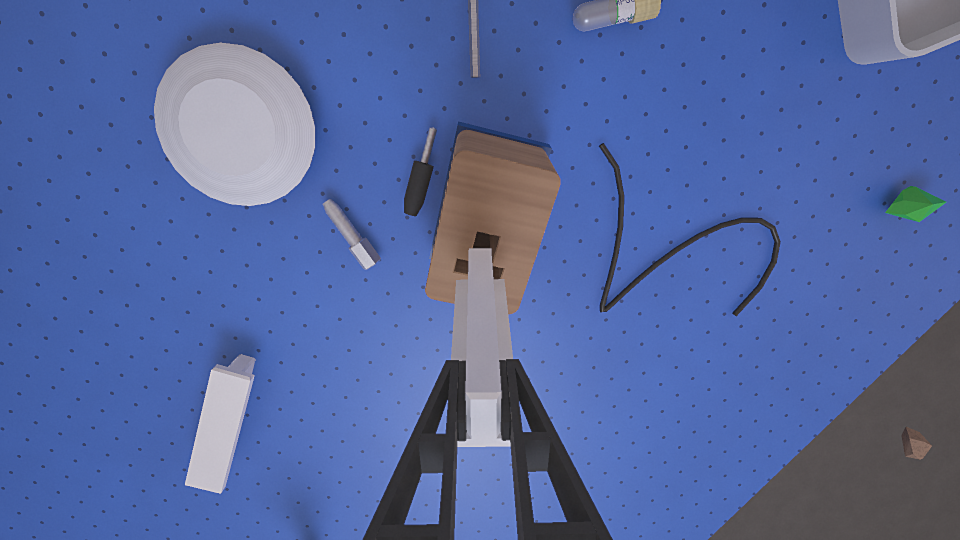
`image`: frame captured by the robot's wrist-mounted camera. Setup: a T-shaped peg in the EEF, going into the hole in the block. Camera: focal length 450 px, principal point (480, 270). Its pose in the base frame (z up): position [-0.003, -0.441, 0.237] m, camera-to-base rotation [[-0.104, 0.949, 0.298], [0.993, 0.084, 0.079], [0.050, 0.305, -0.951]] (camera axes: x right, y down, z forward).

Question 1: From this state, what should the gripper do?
Tilt the T-shaped peg's rear end 2° to the near side, pivoting on its tip. Turn it 14° clockwise, as seen from its rear end. Shift the T-shaped peg 1 mm right. Then guide it straight in.
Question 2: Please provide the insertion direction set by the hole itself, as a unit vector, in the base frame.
[-0.18, 0.02, -0.98]
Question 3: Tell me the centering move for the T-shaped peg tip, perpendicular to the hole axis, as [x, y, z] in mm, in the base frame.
[-0.3, 1.1, 0.1]
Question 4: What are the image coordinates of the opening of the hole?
(482, 256)
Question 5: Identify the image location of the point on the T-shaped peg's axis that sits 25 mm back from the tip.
(480, 302)
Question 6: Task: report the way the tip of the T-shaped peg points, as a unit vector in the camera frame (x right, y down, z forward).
[-0.01, -0.50, 0.86]
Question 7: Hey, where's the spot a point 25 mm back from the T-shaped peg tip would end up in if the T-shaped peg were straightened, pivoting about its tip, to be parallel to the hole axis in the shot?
(480, 300)
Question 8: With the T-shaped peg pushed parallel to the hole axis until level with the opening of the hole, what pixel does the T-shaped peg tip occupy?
(479, 256)
